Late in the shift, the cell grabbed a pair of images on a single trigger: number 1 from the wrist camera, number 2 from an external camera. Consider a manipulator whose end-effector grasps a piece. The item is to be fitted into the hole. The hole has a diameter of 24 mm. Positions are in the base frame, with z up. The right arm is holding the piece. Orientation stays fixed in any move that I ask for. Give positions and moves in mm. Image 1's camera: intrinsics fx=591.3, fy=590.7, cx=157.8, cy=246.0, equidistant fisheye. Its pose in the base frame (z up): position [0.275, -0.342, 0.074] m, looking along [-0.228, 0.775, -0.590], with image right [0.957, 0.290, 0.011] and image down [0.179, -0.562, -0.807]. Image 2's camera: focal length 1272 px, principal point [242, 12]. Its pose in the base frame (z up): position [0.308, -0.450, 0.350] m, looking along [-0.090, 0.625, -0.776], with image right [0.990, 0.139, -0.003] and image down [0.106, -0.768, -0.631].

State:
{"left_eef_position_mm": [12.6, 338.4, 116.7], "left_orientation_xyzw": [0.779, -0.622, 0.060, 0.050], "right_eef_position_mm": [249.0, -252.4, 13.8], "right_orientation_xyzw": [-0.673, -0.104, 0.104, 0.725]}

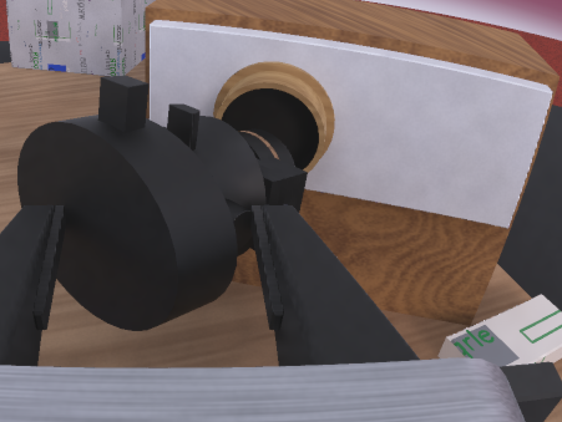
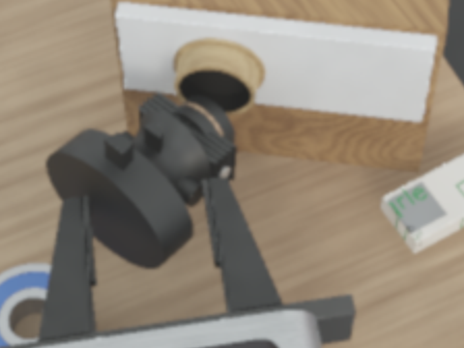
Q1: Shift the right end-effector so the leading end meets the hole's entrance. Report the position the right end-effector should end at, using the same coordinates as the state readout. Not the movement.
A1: [249.0, -244.8, 20.4]

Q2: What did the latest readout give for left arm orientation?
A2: [0.779, -0.622, 0.060, 0.050]
